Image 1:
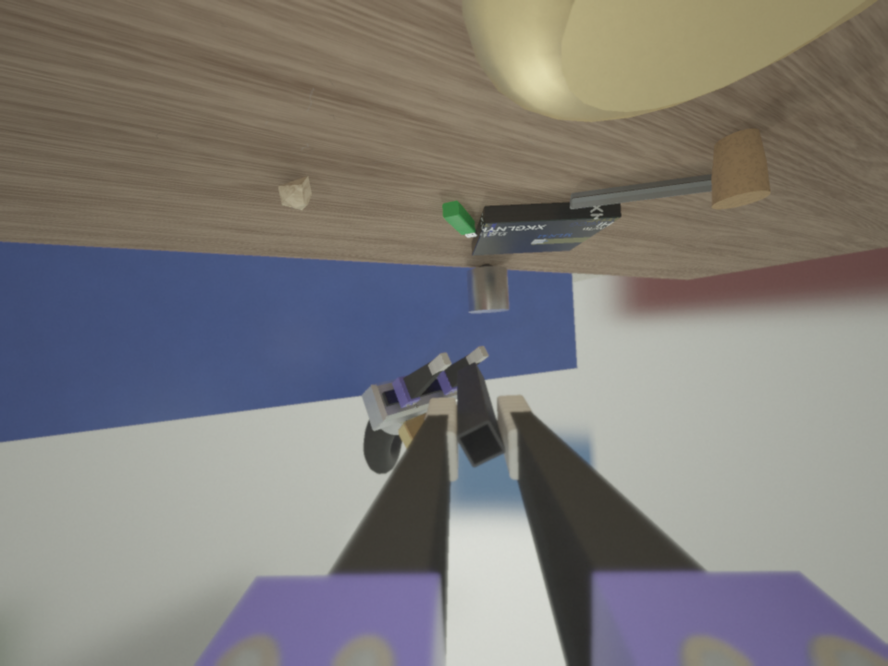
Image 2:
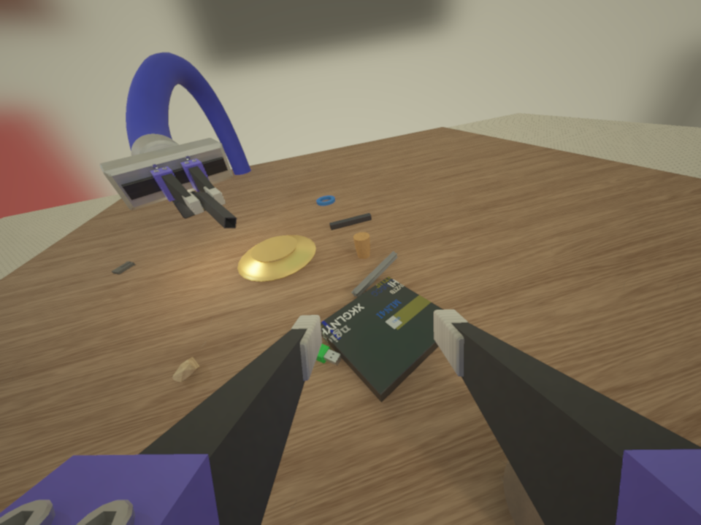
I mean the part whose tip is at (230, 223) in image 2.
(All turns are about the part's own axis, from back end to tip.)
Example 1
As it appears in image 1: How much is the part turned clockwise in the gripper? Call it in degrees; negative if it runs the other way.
-26
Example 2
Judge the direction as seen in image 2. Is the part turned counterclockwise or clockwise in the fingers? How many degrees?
clockwise, 26°
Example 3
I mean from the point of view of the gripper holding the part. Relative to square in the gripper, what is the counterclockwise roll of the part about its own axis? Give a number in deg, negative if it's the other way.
26
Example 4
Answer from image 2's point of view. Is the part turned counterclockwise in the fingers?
no
